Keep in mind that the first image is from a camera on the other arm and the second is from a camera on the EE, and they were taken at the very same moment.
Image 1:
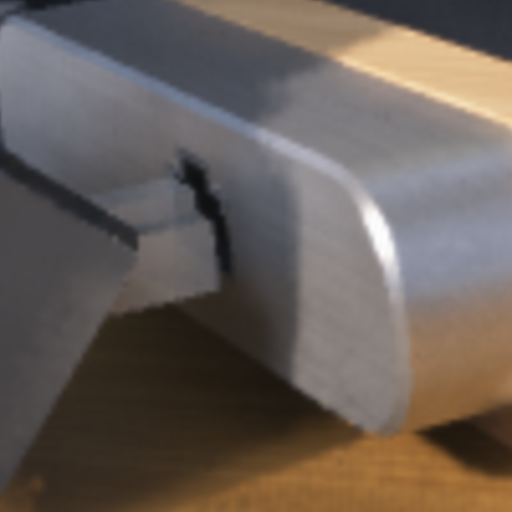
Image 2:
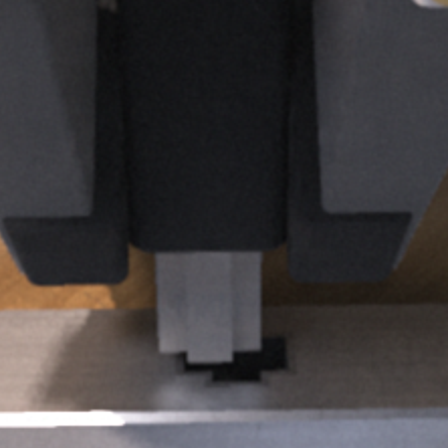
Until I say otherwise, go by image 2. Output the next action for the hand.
Move the grasped part 0.31 cm right. Then slide it straight in.
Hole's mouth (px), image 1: (200, 223)
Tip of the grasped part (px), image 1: (192, 239)
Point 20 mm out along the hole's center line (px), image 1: (1, 268)
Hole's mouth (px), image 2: (235, 354)
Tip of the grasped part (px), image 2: (209, 336)
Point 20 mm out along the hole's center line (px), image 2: (235, 203)
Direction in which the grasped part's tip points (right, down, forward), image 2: [0.01, 0.87, 0.49]
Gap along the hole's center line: 0.22 cm
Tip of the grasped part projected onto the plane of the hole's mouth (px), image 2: (209, 352)
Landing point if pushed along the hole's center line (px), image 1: (214, 234)
